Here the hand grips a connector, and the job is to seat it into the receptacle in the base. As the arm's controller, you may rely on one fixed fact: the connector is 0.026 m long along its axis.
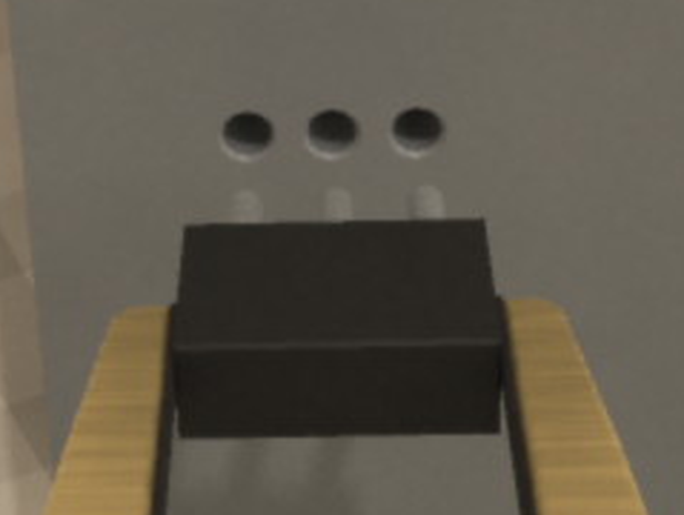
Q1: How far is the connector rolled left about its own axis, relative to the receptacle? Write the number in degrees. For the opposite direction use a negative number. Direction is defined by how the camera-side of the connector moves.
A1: 0.0
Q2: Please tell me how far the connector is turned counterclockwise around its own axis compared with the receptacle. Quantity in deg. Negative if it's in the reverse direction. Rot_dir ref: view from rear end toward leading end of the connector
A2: 0.0
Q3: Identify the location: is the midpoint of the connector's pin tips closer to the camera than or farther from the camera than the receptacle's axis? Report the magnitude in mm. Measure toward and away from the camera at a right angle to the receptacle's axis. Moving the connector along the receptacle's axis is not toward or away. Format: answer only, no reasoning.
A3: 0.5 mm closer
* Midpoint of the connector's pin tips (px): [333, 202]
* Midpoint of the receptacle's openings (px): [332, 134]
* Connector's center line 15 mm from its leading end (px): [336, 305]
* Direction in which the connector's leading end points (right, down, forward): [0.02, -0.39, 0.92]
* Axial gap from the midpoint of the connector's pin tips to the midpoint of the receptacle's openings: 12.2 mm
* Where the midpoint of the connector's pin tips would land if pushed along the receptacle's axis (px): [332, 129]
